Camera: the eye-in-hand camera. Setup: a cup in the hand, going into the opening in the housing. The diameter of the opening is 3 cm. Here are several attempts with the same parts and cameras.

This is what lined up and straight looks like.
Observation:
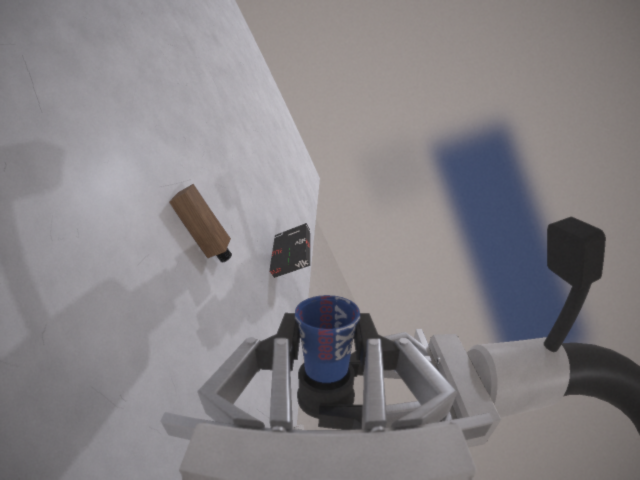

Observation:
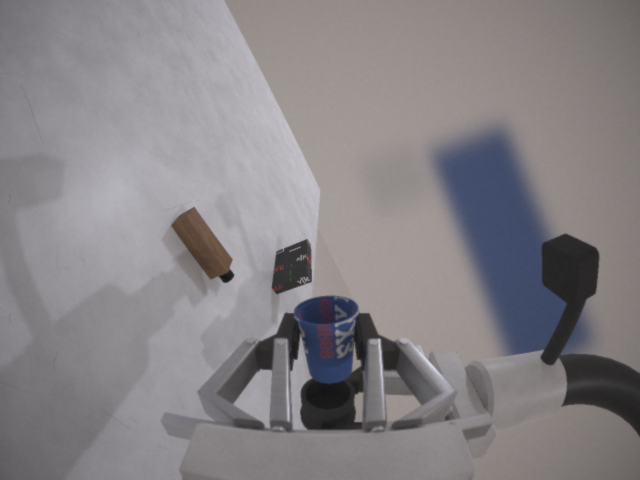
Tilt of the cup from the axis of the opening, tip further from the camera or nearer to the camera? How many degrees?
3° nearer
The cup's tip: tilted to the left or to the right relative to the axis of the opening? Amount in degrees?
3° right

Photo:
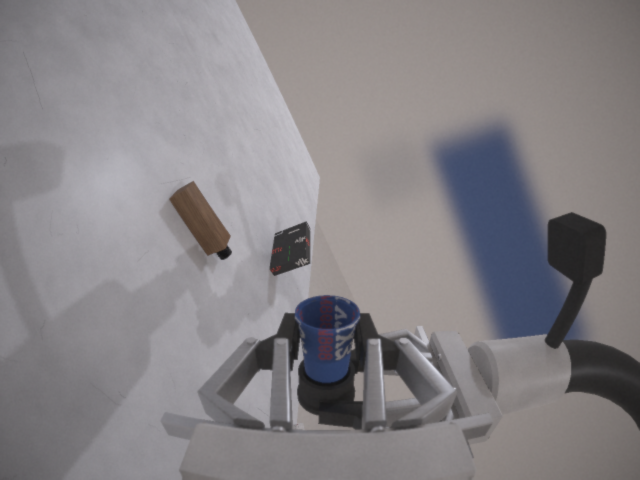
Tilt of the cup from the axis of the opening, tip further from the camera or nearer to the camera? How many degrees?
0°
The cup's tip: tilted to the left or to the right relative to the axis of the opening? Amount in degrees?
0°

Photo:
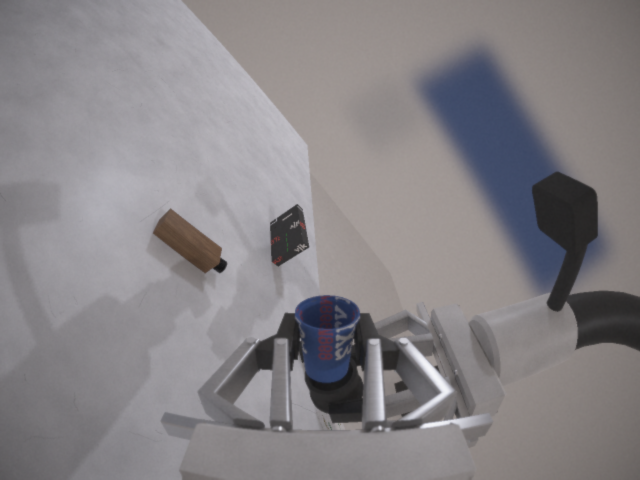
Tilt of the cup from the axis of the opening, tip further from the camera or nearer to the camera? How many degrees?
5° nearer
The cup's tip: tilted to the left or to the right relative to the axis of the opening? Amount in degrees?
15° left

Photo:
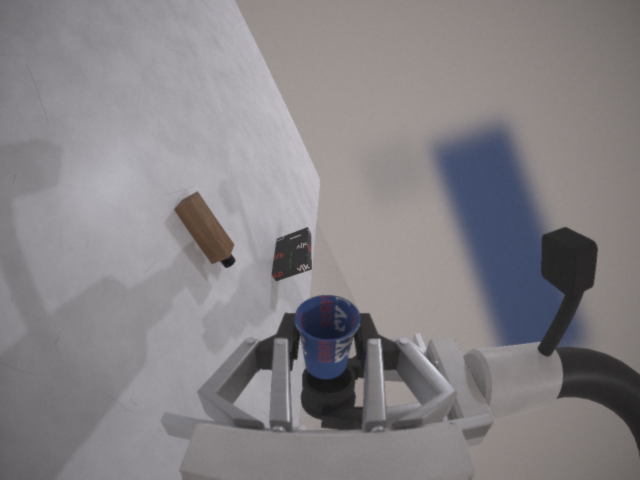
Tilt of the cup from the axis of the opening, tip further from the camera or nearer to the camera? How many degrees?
12° further
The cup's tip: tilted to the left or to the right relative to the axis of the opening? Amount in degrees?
1° left

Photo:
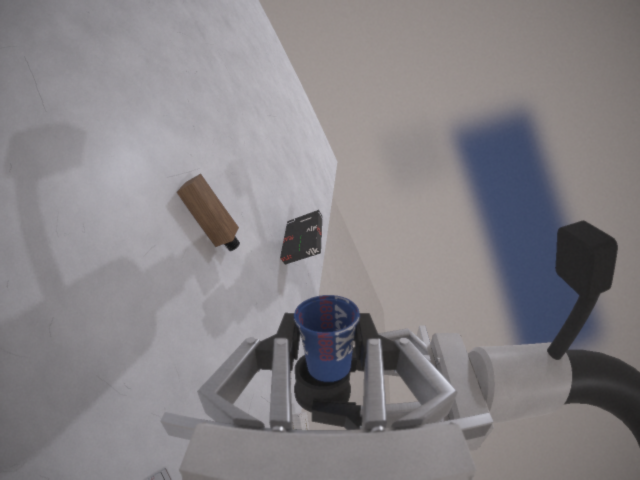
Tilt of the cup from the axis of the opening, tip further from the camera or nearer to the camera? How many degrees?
0°
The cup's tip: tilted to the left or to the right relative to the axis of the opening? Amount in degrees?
3° right

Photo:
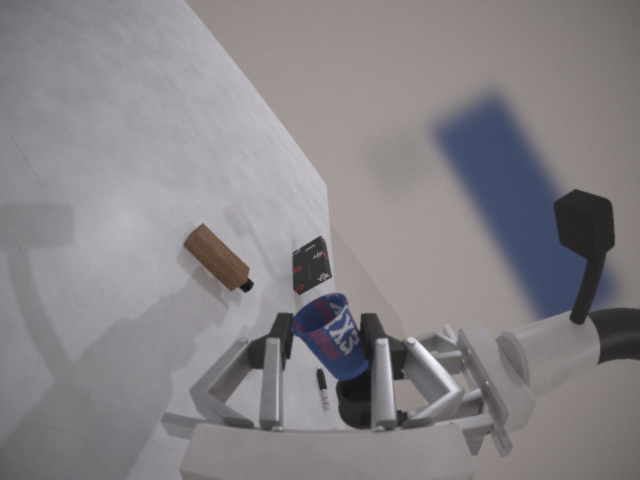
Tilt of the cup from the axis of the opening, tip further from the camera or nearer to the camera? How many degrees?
2° nearer
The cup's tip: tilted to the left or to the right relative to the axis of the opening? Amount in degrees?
17° right

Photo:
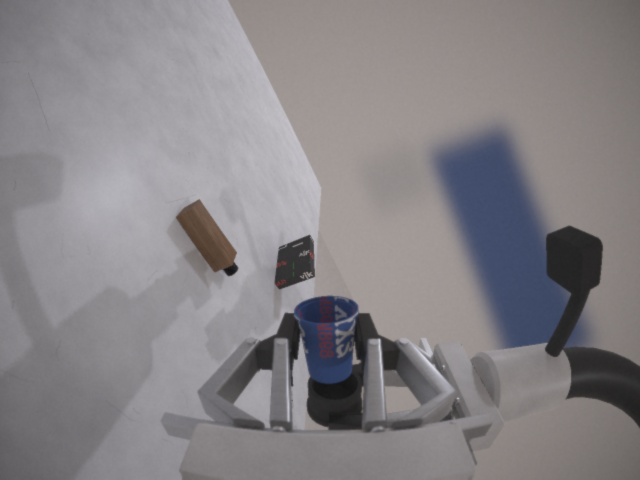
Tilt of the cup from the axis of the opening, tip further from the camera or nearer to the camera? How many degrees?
4° nearer
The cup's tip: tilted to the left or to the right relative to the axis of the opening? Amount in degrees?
3° right
